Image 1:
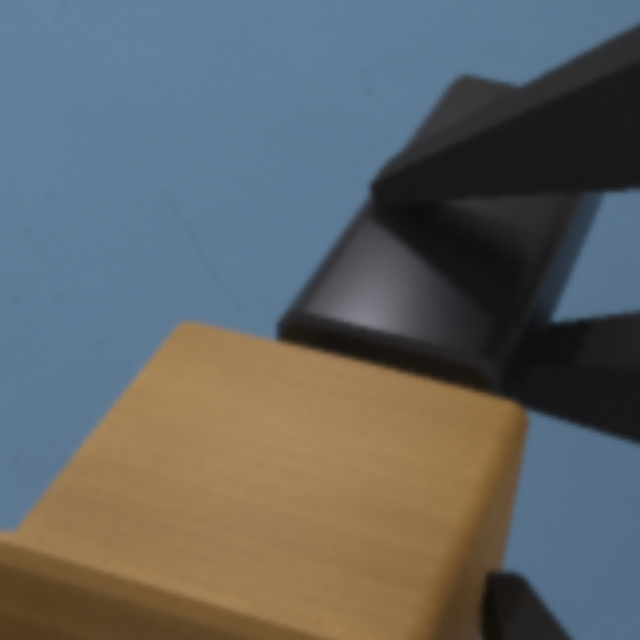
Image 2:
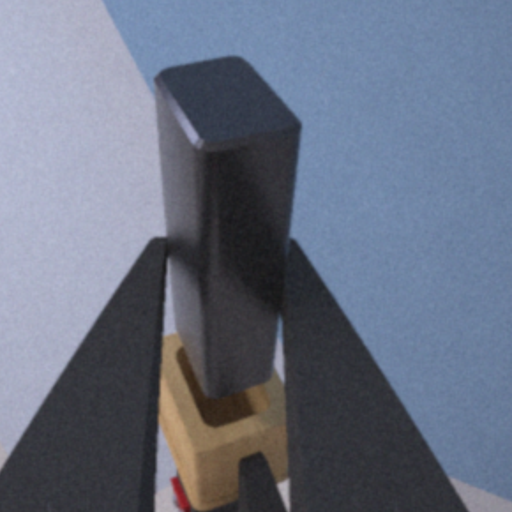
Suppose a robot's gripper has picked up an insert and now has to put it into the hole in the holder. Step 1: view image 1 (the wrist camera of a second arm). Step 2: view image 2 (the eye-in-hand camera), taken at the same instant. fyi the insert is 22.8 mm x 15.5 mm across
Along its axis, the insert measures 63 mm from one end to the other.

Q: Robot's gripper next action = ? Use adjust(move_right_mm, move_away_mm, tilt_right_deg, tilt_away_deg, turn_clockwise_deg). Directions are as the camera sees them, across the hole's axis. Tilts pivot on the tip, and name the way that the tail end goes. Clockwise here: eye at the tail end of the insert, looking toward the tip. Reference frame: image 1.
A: adjust(0.0, -0.1, 0, 0, 0)
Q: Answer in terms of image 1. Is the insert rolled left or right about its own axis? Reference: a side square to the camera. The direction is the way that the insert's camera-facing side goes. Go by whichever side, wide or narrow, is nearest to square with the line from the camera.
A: Left
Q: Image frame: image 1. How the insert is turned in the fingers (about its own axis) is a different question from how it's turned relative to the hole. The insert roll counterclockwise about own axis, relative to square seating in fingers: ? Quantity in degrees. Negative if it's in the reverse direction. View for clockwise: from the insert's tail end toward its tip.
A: 21.8
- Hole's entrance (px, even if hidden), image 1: x=342, y=467
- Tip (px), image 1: x=380, y=400
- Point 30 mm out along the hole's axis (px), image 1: x=437, y=302
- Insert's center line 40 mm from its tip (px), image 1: x=485, y=214
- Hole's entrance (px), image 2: x=221, y=377
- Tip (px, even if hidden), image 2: x=222, y=350
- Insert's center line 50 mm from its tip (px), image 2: x=223, y=165
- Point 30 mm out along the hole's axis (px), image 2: x=223, y=294
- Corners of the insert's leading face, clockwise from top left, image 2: x=176, y=323, x=233, y=305, x=271, y=378, x=210, y=399
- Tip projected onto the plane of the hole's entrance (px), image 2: x=222, y=377
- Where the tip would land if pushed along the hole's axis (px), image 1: x=342, y=468
